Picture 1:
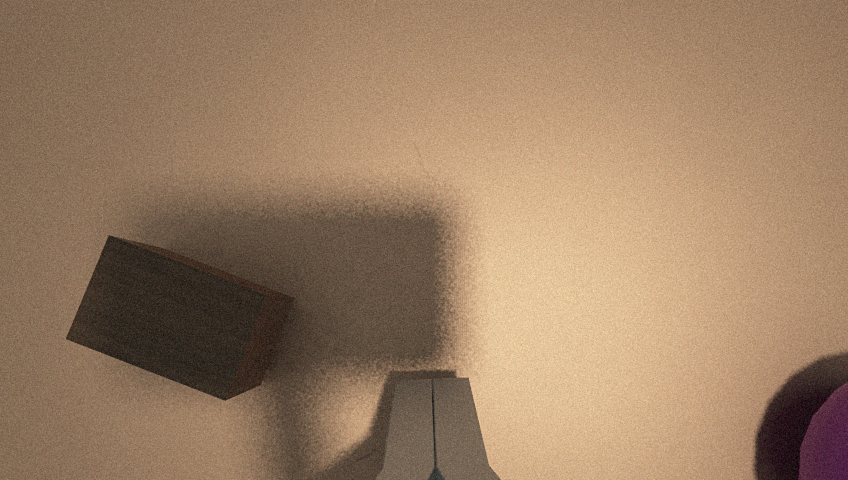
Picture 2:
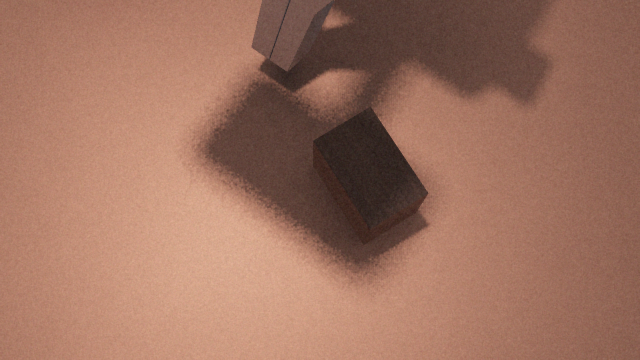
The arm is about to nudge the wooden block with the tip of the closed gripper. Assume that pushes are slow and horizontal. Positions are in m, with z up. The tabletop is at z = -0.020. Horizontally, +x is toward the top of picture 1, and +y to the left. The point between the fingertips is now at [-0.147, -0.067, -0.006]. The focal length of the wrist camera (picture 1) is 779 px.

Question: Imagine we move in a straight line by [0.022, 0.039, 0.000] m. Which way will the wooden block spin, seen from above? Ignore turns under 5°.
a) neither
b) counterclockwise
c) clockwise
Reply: b

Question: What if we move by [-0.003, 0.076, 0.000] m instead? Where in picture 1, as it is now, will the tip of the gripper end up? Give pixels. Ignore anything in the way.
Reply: [105, 420]

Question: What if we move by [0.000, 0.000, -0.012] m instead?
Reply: [432, 401]
